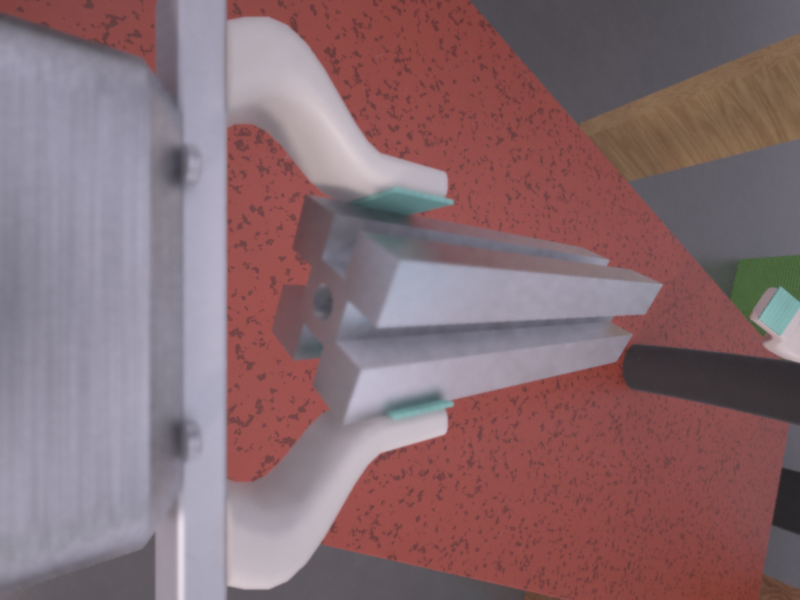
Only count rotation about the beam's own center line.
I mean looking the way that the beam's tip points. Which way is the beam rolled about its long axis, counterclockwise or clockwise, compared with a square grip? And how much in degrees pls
29° clockwise

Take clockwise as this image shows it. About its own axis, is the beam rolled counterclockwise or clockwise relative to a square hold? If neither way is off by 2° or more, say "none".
clockwise

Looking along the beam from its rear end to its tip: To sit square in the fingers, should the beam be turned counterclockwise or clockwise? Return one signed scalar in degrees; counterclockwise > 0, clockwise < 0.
29
